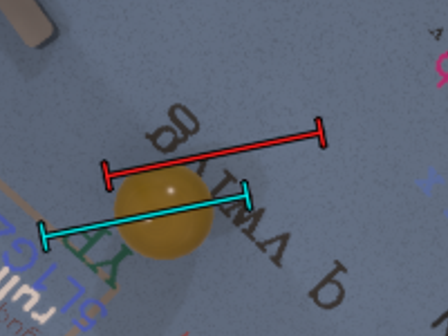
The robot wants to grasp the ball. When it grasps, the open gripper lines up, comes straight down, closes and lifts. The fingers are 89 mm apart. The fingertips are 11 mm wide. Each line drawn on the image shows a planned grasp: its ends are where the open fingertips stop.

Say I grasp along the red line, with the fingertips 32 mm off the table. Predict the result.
A finger catches its edge, and pushes it aside.
